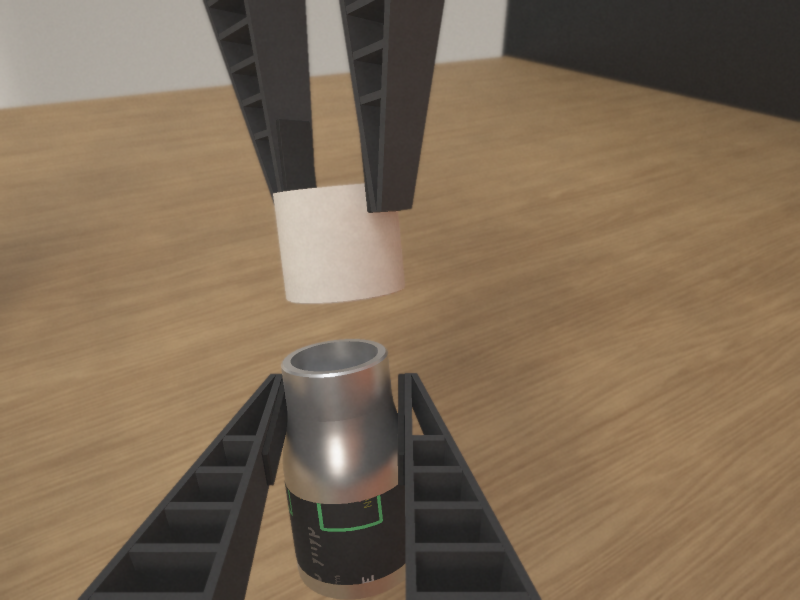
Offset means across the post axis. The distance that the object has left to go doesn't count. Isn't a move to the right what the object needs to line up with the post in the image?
No

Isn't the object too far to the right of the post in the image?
Yes

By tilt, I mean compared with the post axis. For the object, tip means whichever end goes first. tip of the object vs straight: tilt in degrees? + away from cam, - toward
-5°

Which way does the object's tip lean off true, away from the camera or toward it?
Toward

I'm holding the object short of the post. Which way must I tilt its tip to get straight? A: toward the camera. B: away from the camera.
B

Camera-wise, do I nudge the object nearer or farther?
nearer
